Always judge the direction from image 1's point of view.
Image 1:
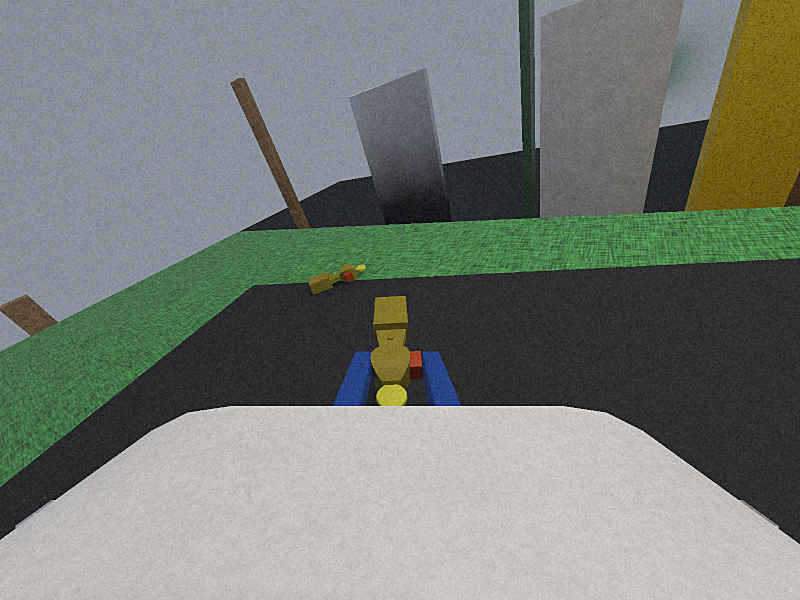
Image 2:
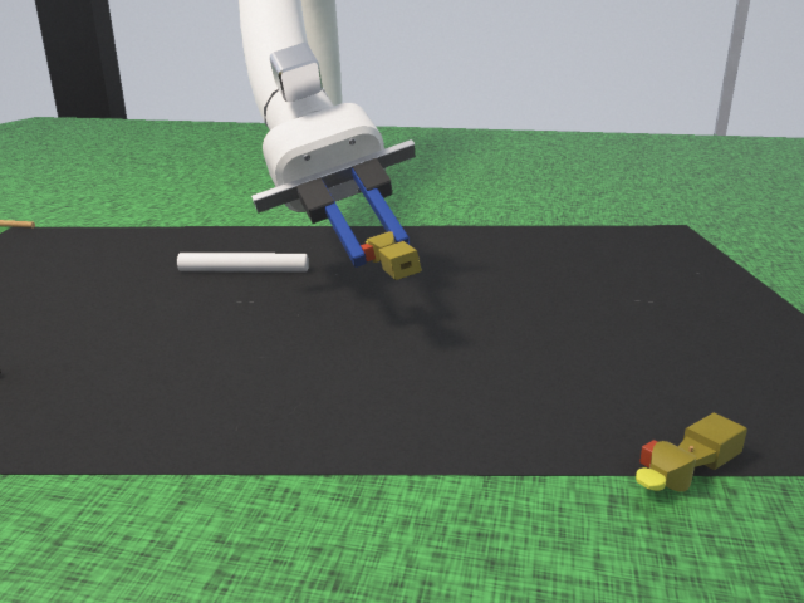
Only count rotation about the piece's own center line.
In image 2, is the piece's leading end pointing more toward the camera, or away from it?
Toward
